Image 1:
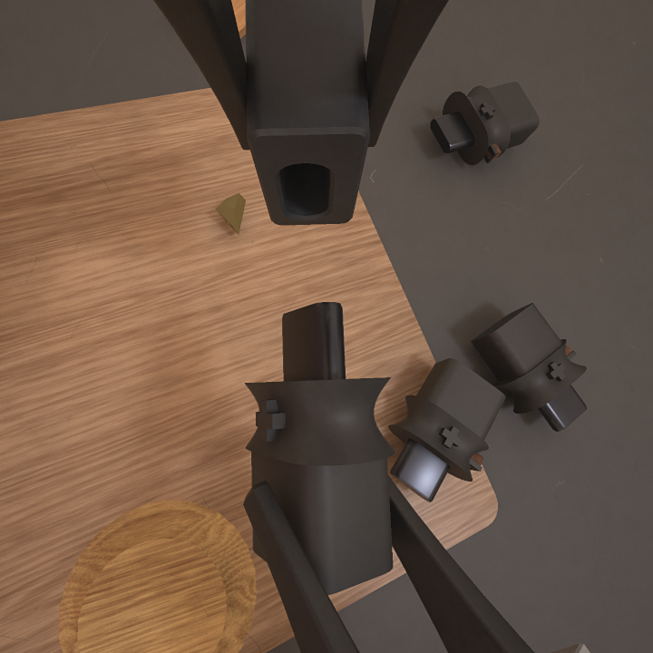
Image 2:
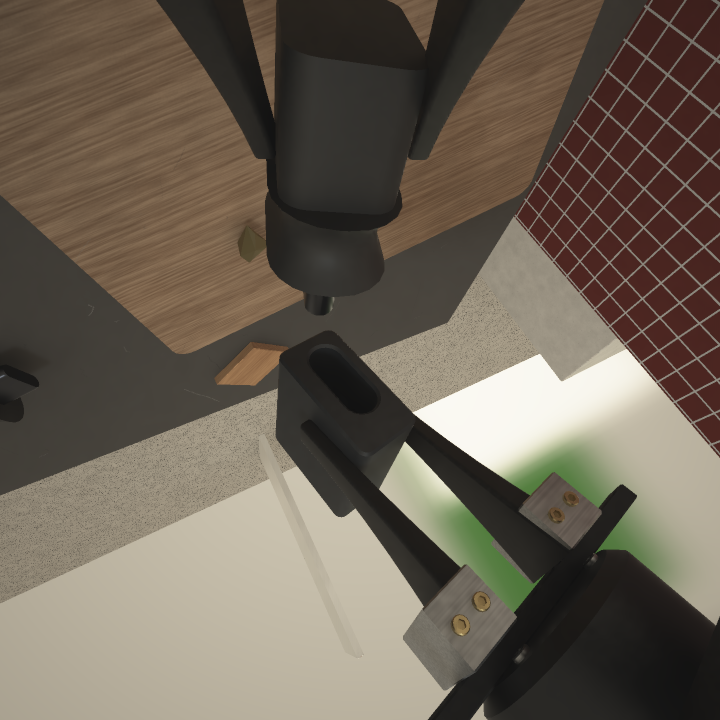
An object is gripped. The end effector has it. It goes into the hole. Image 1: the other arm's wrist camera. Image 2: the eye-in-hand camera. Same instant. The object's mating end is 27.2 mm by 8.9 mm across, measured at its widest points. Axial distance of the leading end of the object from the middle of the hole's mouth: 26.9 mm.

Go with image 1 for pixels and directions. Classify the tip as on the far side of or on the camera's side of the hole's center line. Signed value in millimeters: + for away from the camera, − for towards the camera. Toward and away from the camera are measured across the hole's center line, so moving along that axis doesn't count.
20.1

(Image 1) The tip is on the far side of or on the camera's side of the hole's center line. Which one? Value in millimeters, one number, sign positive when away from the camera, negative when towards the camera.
20.1

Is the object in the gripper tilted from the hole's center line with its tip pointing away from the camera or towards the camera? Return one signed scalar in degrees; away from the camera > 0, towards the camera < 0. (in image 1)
0

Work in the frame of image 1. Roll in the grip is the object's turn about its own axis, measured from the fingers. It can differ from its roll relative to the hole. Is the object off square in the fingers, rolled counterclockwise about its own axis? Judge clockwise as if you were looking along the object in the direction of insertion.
yes

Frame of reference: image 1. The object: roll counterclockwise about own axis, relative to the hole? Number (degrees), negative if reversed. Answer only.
-32
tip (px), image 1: (310, 309)
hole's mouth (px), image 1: (306, 196)
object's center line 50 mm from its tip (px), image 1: (316, 480)
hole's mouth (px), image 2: (343, 377)
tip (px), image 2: (315, 285)
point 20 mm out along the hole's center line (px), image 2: (352, 340)
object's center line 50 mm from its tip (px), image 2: (336, 126)
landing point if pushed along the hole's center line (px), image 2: (308, 339)
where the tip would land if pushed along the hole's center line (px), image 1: (307, 224)
